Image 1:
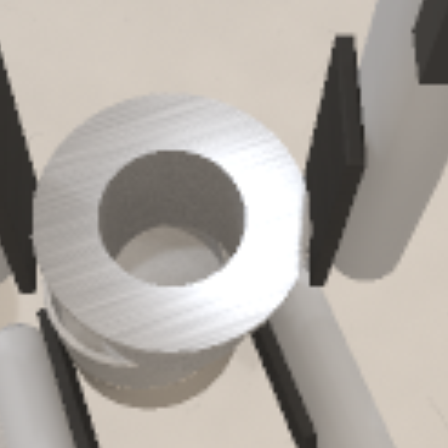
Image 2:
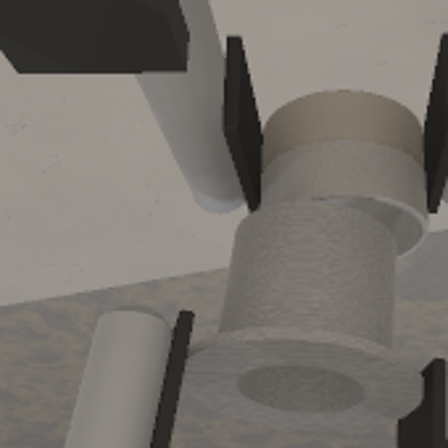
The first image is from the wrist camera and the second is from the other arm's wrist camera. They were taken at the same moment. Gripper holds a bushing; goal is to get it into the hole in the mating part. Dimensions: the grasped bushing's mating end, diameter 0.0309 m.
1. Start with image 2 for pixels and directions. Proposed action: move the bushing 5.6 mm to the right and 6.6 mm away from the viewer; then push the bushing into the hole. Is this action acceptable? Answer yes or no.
No. Tilt the bushing's back end 5° to the right and 6° away from the viewer, pivoting on its leading end. Then make that move, and guide it straight in.
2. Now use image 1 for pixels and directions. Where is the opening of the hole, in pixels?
(136, 275)
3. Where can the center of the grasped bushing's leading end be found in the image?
(173, 284)
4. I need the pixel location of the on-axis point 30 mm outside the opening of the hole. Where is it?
(108, 192)
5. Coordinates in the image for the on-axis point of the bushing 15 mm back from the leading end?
(172, 251)
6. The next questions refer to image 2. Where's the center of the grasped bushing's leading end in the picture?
(315, 245)
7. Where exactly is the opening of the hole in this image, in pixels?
(344, 235)
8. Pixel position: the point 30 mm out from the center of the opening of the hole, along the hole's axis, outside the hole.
(346, 382)
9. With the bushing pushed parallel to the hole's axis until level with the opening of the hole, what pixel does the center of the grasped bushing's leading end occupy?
(315, 220)
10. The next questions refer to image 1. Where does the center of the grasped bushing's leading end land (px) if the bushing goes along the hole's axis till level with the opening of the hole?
(177, 296)
